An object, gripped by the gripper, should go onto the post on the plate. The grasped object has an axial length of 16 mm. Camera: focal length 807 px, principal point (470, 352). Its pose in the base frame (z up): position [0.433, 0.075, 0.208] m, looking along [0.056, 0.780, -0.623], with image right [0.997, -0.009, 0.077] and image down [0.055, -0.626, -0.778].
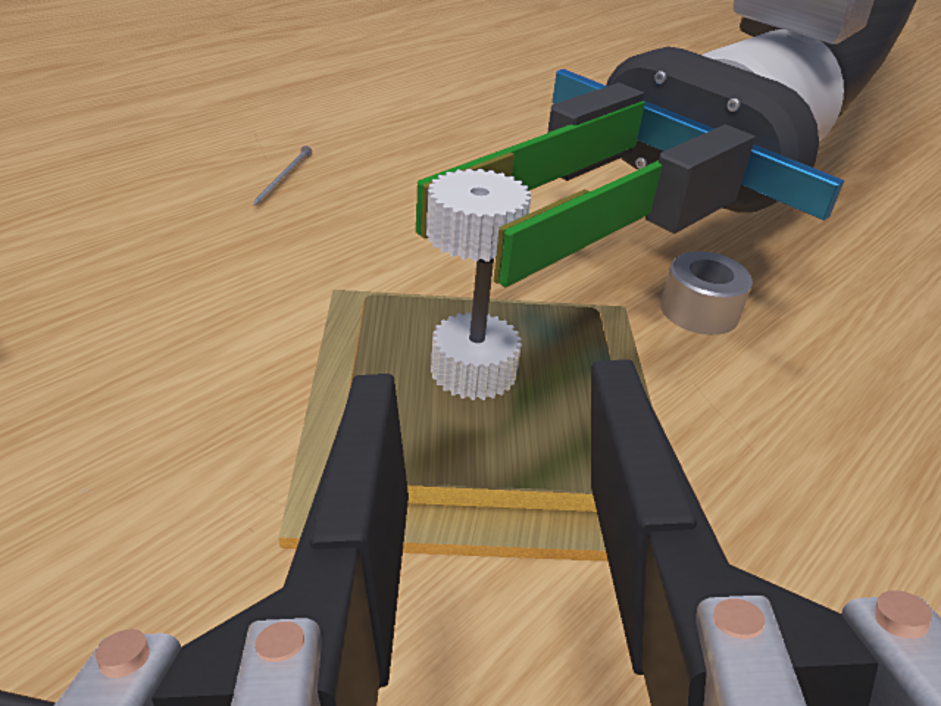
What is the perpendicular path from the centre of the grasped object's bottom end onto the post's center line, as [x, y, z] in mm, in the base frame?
[4.1, 3.5, 0.0]

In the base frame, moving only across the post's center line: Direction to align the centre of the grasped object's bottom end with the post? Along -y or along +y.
+y

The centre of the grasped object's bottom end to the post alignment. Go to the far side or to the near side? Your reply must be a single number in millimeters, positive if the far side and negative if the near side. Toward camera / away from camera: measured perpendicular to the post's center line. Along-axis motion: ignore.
+3.8

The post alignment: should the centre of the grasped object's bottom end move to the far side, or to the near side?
Far side

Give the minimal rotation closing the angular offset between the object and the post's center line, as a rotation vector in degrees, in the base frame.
[1, 0, 0]

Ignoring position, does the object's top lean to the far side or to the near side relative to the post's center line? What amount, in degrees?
Far side, 1°

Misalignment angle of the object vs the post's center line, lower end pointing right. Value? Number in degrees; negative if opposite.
0

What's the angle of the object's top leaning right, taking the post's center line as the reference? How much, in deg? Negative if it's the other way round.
0

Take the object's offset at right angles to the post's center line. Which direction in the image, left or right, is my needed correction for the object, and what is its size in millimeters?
Right, 3.8 mm

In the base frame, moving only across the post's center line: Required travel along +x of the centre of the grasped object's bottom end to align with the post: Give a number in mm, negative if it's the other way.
+4.1

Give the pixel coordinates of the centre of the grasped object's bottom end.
(476, 235)

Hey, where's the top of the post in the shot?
(485, 258)

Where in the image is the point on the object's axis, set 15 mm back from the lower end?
(479, 193)

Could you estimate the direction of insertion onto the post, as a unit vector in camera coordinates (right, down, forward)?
[-0.08, 0.78, 0.62]

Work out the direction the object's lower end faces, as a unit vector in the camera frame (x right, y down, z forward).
[-0.07, 0.79, 0.61]

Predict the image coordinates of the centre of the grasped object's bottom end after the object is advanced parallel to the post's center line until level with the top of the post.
(473, 263)
